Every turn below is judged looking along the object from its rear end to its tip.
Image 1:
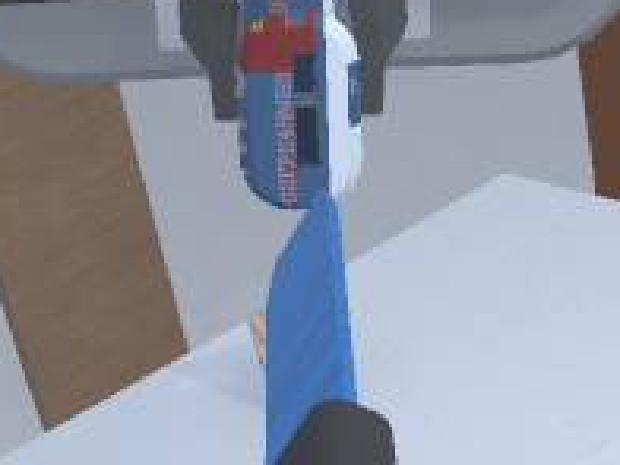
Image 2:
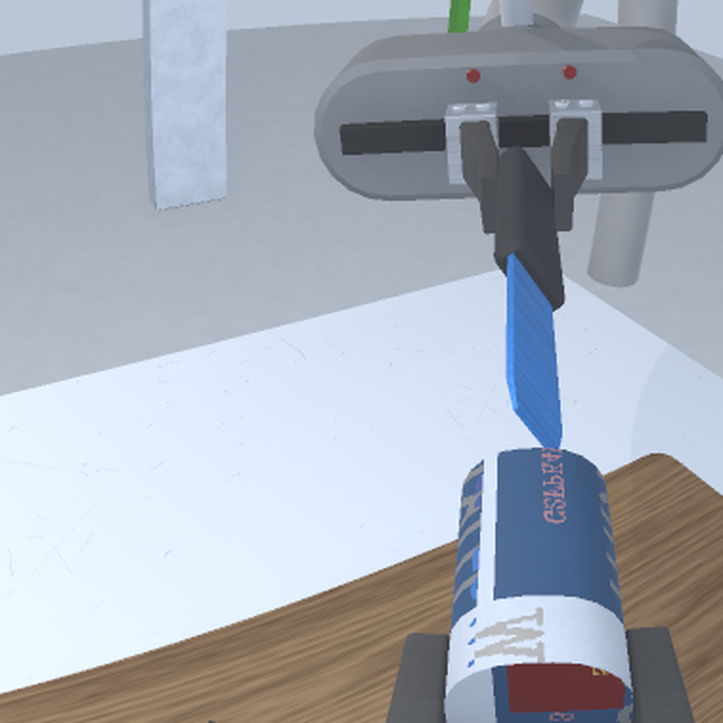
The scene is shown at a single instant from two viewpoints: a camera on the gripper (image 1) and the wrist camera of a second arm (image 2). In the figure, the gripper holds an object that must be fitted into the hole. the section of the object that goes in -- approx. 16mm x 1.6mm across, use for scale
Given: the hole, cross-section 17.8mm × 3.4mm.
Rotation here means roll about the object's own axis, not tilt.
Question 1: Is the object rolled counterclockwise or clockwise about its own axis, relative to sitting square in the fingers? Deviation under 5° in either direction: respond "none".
clockwise
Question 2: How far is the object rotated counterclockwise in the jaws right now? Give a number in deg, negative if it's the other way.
-31
